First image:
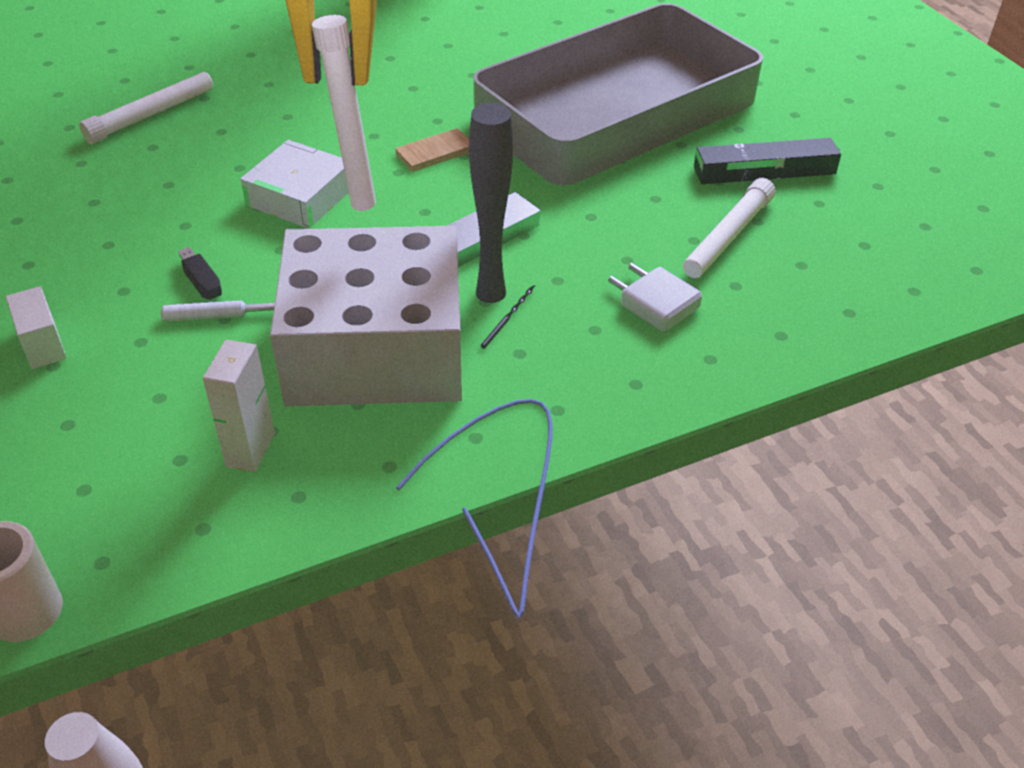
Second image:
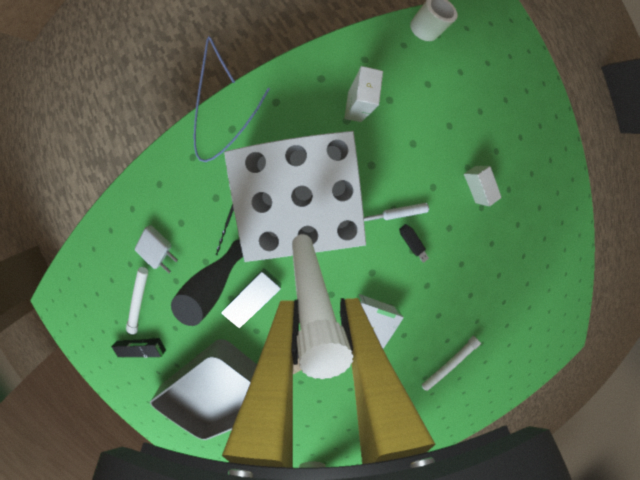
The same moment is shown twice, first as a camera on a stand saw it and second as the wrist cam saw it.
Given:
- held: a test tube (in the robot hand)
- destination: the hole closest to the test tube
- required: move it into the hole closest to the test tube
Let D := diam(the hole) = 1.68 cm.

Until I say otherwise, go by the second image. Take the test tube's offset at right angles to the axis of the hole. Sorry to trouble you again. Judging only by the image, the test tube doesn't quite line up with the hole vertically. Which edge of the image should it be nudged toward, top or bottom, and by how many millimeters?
Bottom, 1.7 mm

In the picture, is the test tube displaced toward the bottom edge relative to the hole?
No

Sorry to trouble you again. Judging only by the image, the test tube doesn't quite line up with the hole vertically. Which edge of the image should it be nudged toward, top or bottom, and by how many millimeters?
Bottom, 1.7 mm

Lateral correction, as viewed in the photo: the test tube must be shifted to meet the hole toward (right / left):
Right

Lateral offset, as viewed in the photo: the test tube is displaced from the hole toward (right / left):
Left

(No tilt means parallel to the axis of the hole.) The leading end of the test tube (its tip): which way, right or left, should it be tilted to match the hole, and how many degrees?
Right, 6°

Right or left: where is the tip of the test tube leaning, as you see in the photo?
left

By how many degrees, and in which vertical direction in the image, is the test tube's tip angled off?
5° up

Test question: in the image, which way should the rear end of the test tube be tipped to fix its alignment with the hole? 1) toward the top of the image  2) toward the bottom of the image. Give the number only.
1

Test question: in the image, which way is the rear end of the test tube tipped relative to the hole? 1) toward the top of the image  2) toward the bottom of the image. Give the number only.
2
